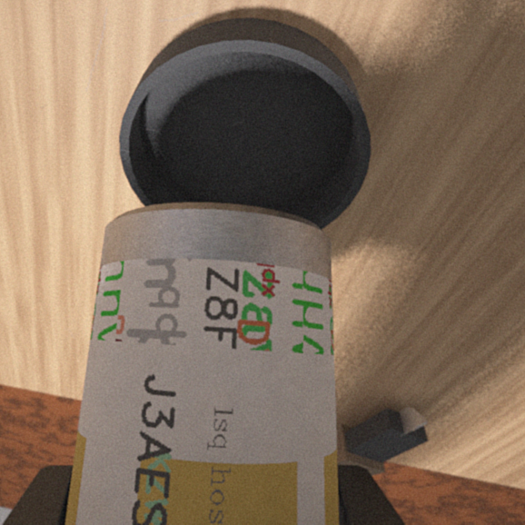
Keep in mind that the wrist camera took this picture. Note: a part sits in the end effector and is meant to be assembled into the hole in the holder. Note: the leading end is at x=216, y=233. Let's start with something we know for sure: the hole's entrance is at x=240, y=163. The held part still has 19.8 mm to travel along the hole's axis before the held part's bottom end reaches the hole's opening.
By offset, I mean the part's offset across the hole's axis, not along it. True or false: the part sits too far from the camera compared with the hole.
True

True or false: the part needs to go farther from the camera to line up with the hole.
False

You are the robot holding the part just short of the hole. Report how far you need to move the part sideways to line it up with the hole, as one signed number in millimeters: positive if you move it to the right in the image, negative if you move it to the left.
+4.2 mm

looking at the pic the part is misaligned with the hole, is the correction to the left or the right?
to the right

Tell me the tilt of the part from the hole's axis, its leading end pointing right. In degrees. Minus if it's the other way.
-4

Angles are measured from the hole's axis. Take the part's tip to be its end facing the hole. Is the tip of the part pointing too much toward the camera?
Yes
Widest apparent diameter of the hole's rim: 231 px
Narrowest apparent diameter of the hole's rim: 190 px
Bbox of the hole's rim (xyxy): [128, 52, 359, 243]
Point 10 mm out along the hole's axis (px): x=238, y=185
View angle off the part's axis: 76 degrees
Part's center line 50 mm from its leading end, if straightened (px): x=189, y=439
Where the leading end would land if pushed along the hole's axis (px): x=223, y=185
